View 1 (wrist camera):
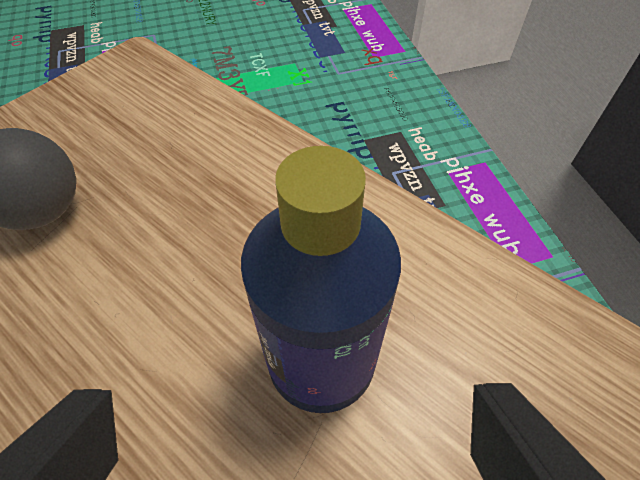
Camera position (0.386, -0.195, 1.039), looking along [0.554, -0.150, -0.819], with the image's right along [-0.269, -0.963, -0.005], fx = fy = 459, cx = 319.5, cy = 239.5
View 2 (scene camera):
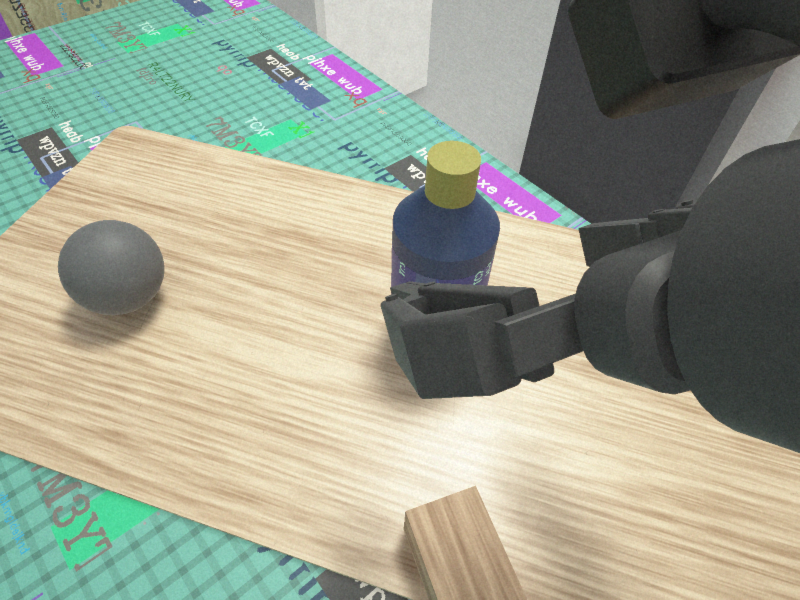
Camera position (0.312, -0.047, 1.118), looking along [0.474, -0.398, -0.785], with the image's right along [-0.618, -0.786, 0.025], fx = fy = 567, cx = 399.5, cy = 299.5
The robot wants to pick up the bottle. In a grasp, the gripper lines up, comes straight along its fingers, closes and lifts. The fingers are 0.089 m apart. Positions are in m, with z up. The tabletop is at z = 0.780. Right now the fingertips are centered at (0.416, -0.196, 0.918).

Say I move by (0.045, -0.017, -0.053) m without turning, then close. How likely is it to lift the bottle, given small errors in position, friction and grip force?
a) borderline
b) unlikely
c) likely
a
